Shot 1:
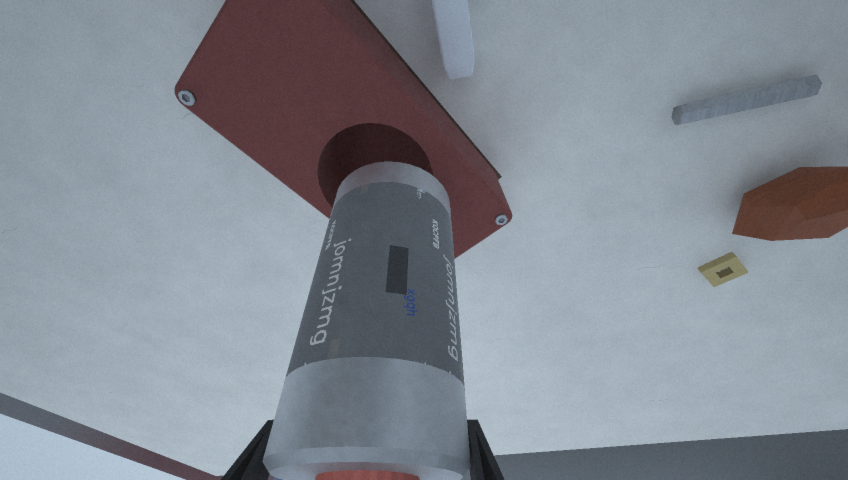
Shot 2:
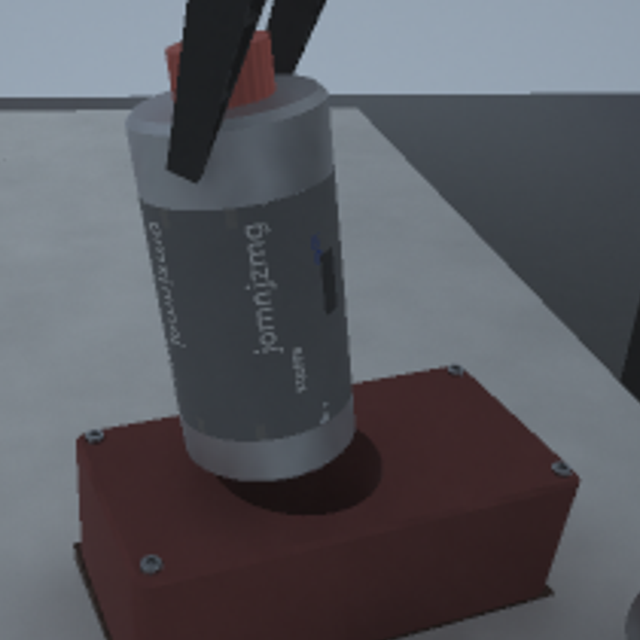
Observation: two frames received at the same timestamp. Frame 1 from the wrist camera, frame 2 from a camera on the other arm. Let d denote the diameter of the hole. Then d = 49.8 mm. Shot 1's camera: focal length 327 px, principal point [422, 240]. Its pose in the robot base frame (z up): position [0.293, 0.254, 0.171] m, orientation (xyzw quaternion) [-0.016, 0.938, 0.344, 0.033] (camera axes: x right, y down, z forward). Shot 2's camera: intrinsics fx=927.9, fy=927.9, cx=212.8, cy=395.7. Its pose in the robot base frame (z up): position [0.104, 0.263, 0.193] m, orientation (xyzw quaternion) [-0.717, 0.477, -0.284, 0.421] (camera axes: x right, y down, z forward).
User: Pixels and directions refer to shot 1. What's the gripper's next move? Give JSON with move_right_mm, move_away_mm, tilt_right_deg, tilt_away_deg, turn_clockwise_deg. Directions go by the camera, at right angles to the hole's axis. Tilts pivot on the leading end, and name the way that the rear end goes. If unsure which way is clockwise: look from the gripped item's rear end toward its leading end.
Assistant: {"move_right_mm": -9.3, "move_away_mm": -3.8, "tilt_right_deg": -2, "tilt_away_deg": -11, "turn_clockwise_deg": 0}
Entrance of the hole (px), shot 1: [375, 181]
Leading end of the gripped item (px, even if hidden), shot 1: [393, 206]
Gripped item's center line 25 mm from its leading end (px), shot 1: [389, 252]
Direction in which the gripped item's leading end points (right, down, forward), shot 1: [0.00, -0.74, 0.67]
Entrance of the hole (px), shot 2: [295, 457]
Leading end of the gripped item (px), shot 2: [270, 436]
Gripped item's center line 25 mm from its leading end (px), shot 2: [259, 356]
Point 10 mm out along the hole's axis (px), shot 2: [299, 429]
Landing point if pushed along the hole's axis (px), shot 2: [267, 468]
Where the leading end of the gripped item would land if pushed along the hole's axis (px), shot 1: [395, 193]
